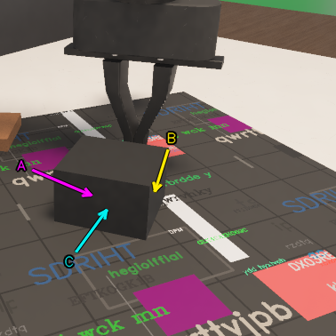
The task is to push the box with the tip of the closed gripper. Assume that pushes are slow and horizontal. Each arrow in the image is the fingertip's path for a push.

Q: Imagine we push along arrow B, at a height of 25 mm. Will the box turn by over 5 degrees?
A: Yes
